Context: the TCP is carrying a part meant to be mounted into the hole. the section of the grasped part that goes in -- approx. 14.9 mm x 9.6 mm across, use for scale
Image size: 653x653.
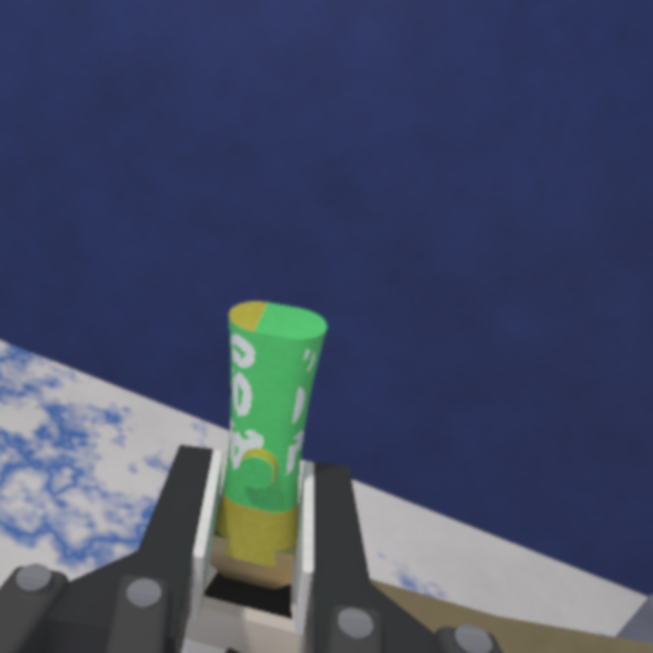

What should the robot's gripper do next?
It's lined up and straight, so guide it straight in.
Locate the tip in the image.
(252, 570)
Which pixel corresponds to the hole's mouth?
(252, 584)
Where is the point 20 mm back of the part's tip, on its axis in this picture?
(262, 476)
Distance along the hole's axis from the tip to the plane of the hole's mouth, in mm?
2.9 mm
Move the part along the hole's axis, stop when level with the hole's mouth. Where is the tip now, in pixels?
(251, 583)
